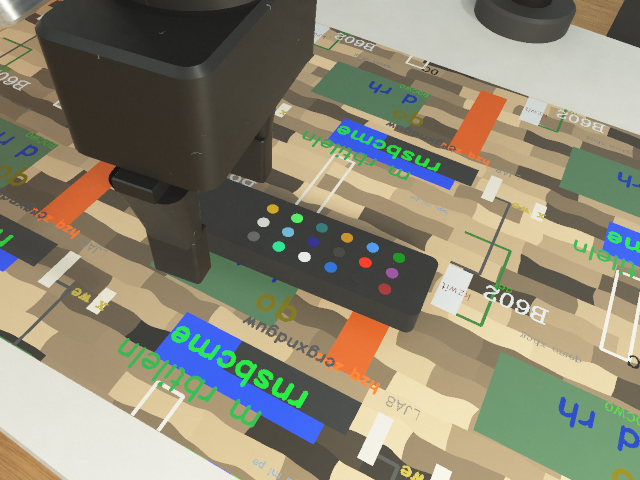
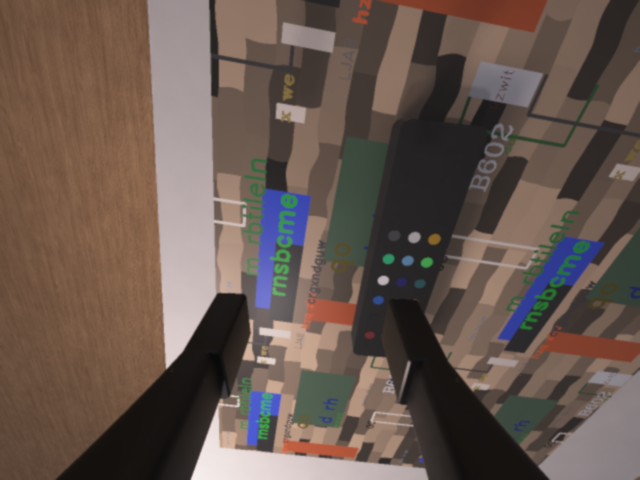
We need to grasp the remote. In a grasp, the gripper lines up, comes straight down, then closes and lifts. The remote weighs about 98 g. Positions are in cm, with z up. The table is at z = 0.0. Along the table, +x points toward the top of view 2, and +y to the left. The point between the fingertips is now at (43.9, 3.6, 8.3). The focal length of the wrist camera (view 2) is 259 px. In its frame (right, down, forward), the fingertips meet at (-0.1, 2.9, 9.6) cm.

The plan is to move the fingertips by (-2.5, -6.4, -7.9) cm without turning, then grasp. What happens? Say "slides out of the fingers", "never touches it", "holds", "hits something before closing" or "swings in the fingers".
hits something before closing

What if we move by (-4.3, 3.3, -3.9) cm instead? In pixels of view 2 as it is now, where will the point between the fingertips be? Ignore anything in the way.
(262, 326)

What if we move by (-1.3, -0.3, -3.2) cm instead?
(323, 291)
